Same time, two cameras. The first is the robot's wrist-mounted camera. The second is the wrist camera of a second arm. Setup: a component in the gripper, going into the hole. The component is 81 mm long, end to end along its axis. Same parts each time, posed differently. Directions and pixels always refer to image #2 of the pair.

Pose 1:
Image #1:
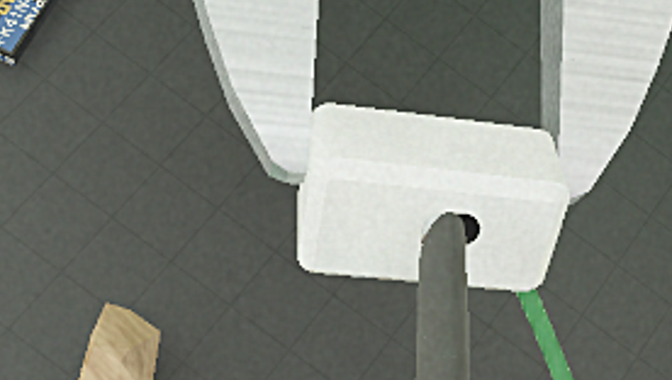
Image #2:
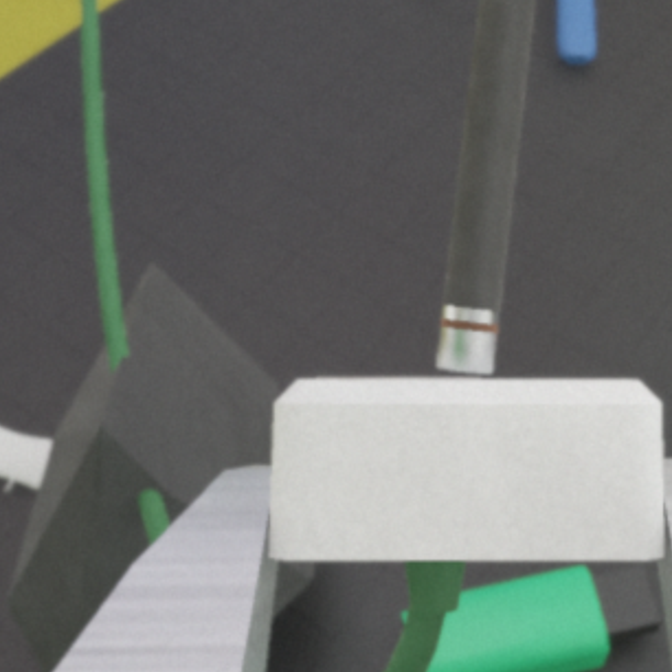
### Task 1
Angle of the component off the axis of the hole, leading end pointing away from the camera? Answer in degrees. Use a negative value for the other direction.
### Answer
+4

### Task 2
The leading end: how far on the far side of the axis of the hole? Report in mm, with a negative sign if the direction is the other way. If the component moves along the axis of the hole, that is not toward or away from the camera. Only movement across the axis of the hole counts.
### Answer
-0.7
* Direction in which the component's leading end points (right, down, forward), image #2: [-0.12, 0.98, -0.14]

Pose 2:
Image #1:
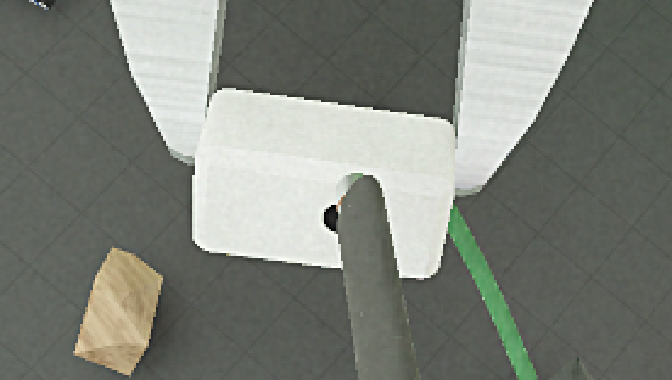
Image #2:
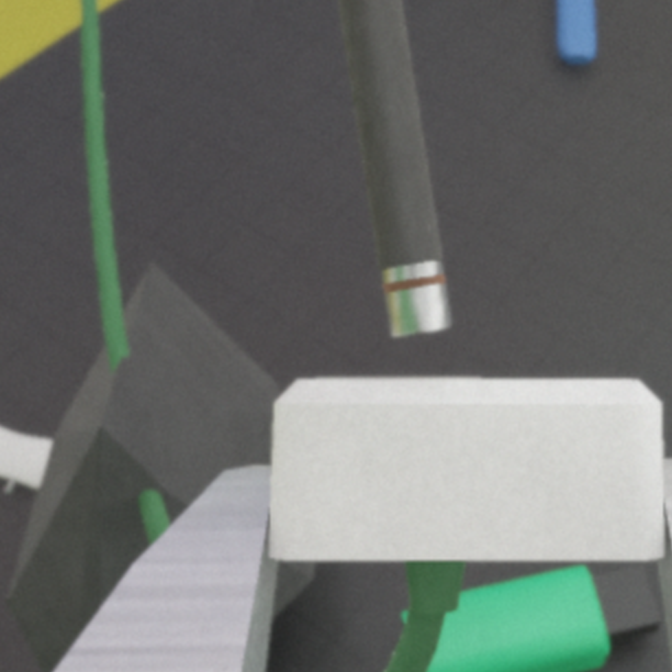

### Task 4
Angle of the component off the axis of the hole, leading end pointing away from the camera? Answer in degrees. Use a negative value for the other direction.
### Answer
+4

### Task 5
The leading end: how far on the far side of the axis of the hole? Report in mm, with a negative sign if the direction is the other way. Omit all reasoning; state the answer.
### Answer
-9.7
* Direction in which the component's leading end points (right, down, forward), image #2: [0.16, 0.98, -0.12]

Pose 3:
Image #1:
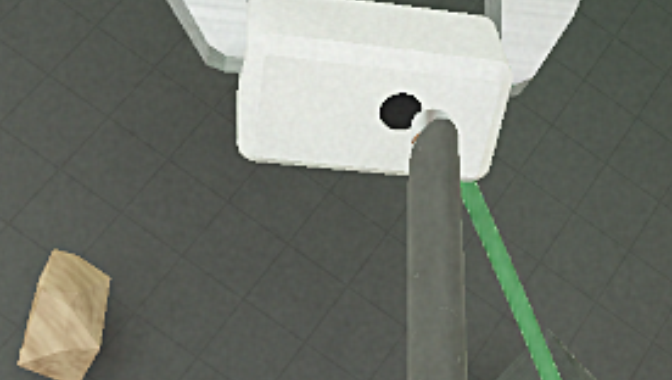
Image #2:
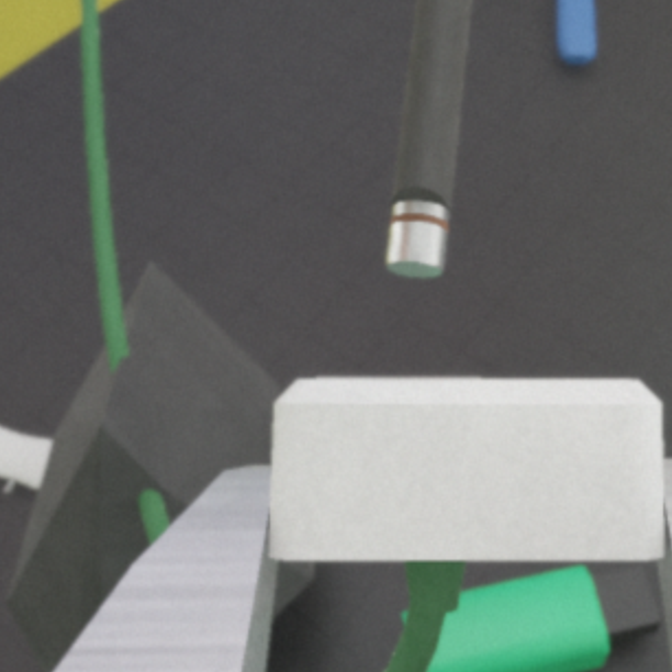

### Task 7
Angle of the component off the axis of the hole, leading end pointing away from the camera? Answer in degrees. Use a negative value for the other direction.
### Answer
-11

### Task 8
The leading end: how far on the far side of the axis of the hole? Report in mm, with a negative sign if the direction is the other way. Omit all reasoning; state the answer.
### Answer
-4.7
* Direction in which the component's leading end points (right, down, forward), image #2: [-0.08, 0.92, -0.39]

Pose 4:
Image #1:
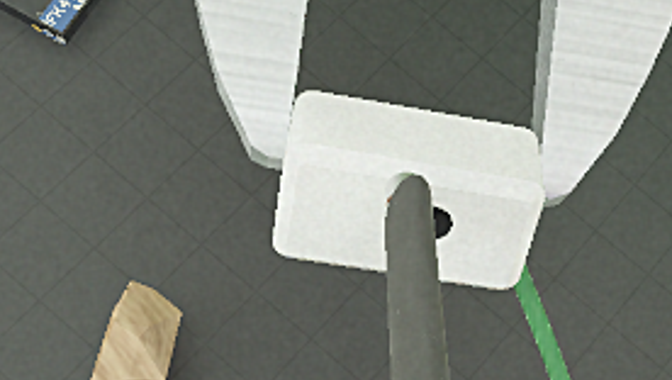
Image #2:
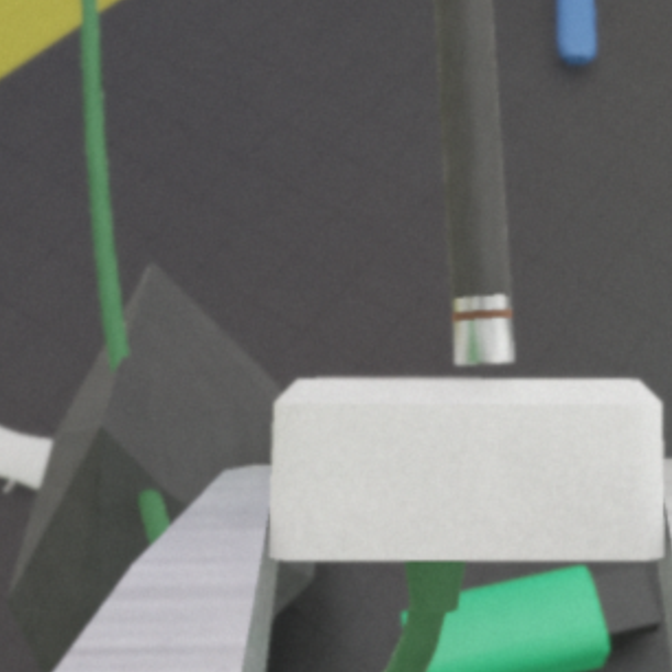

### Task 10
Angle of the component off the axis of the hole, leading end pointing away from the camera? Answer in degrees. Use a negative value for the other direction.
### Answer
0

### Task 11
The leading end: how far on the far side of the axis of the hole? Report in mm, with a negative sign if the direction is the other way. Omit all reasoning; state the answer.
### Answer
-6.6
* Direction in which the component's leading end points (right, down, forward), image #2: [0.06, 0.98, -0.20]
